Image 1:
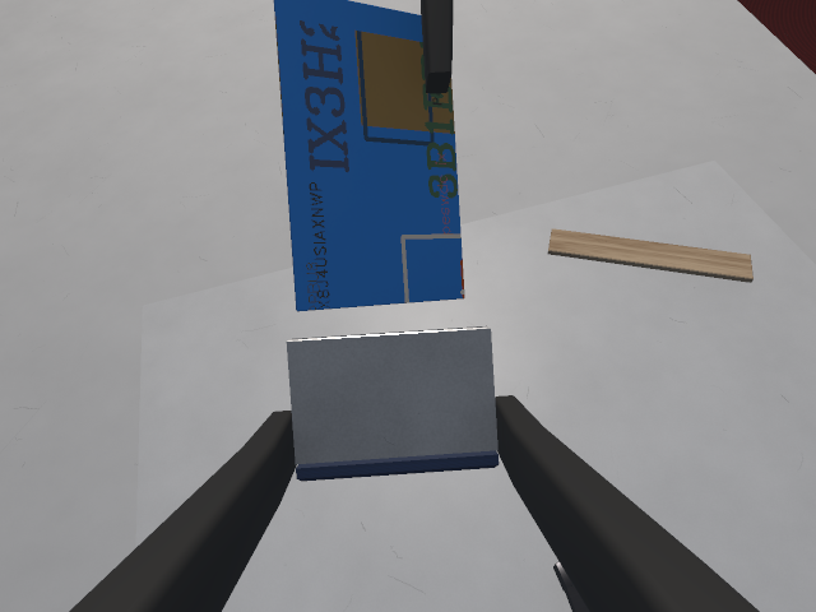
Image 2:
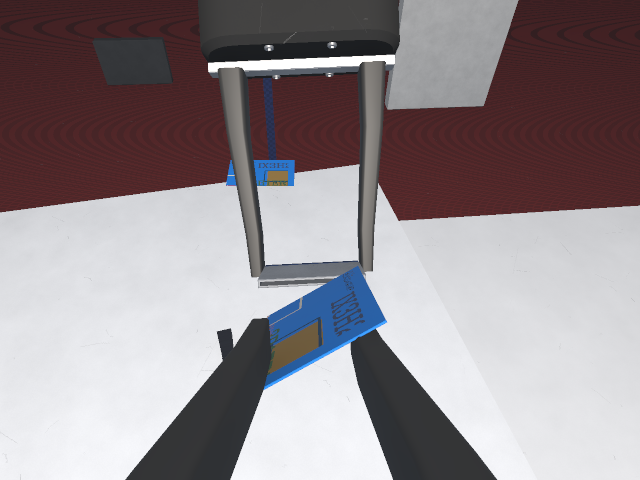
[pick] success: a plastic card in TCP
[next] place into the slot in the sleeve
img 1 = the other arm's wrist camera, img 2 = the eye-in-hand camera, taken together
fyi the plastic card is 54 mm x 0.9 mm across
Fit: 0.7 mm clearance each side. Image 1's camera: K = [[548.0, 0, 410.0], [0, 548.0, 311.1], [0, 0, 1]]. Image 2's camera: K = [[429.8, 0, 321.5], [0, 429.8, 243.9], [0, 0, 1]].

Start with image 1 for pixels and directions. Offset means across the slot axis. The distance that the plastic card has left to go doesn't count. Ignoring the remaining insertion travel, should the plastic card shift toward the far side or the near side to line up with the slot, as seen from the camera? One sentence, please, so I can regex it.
It should shift toward the near side.

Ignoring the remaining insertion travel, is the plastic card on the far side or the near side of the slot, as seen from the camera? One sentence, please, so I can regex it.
It is on the far side.
